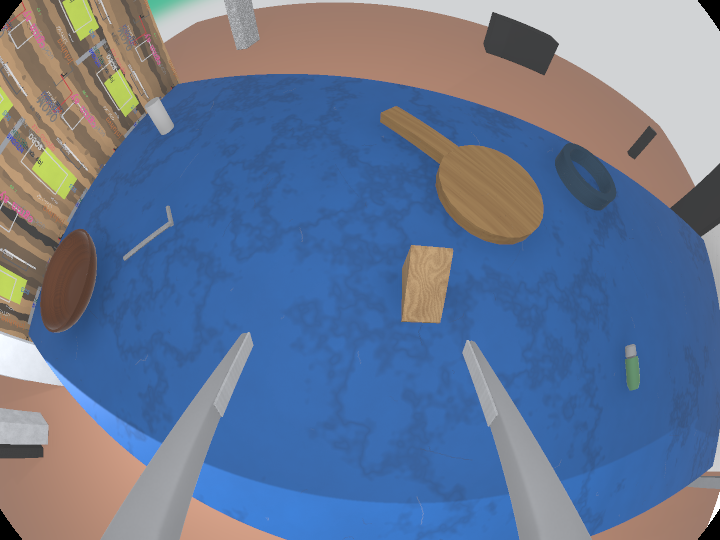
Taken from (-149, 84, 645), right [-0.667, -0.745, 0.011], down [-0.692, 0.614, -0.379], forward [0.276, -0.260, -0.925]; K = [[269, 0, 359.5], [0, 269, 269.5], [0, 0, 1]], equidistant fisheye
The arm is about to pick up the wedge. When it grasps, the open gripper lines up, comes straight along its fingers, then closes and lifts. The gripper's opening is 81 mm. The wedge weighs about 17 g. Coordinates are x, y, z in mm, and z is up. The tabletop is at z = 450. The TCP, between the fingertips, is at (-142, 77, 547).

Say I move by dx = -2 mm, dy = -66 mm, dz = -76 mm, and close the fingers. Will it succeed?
No
